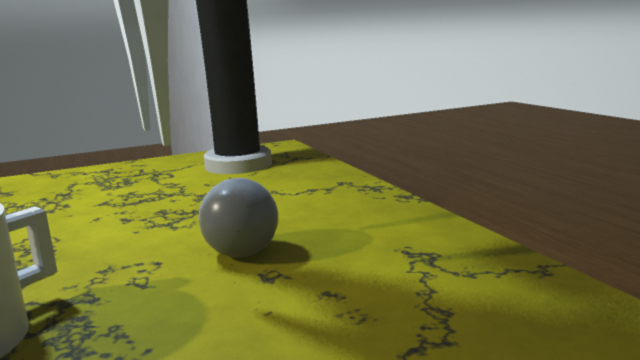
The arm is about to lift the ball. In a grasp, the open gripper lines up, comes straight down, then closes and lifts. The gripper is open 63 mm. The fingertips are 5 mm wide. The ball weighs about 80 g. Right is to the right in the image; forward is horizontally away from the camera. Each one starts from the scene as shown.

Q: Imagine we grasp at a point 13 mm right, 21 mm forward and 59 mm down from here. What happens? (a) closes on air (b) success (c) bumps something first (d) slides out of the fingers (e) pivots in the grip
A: a

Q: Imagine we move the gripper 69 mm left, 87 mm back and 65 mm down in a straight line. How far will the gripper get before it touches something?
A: About 97 mm
